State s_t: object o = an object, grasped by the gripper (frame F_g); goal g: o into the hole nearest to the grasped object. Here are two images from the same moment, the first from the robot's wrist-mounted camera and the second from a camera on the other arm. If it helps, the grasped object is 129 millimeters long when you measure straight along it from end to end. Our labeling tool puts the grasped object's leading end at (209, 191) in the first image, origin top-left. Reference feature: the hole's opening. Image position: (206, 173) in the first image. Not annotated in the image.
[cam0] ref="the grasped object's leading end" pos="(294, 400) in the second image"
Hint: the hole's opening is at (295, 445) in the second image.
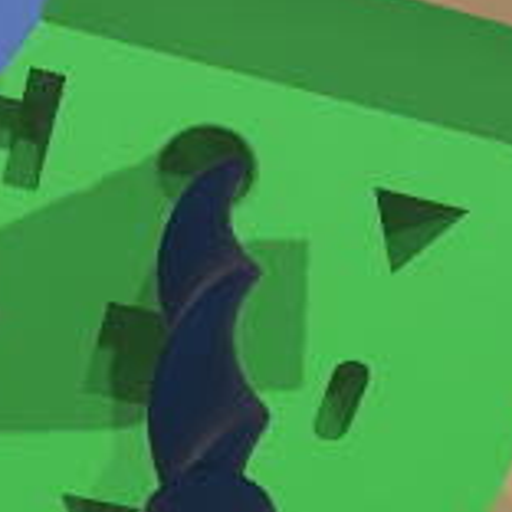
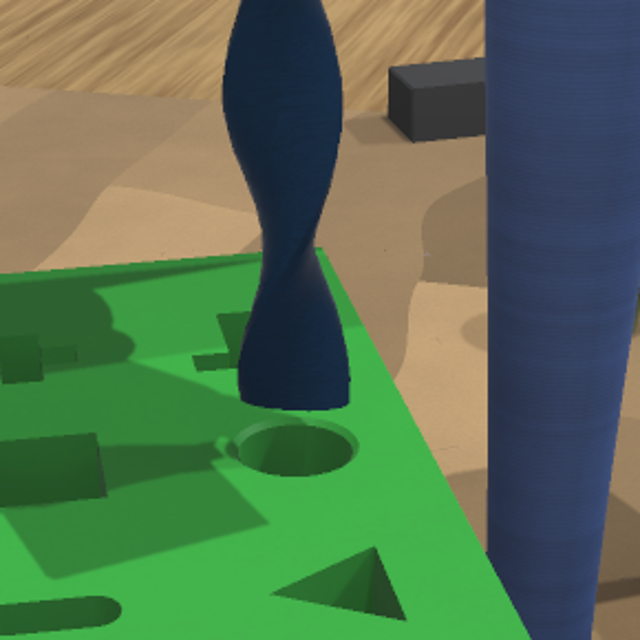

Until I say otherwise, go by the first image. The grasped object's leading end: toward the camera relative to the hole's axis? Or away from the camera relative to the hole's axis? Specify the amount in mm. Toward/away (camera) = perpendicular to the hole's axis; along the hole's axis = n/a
0 mm
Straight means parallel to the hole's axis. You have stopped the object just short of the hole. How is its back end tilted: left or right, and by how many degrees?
Left, 4.1°
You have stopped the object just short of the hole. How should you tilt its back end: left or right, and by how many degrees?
Right, 4.1°
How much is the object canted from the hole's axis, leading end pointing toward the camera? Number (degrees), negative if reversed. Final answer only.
-0.8
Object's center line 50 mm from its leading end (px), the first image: (209, 394)
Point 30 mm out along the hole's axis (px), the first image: (225, 278)
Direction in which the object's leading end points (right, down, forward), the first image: [0.00, -0.54, 0.84]
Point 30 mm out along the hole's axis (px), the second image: (293, 193)
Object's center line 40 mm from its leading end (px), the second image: (280, 38)
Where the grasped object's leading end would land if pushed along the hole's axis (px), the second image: (294, 445)
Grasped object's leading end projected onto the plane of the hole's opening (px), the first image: (206, 174)
